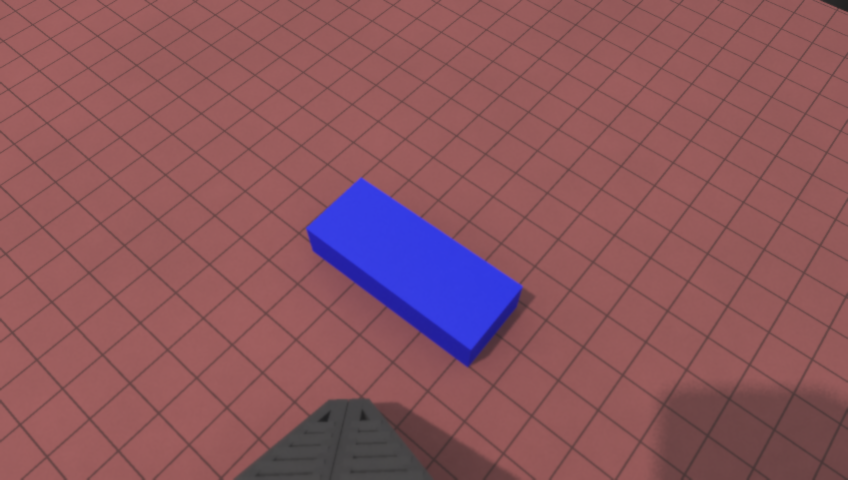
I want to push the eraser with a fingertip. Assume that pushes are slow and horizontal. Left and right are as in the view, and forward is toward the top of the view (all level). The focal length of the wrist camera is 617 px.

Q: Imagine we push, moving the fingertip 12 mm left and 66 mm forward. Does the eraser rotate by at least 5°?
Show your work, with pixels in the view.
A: The push goes from (350, 426) to (325, 205).
In the view, it goes mostly up.
The center of mass is at (411, 267).
The push's line passes left of the center of mass.
Pushing up, left of the center of mass, turns it clockwise.
Answer: Yes
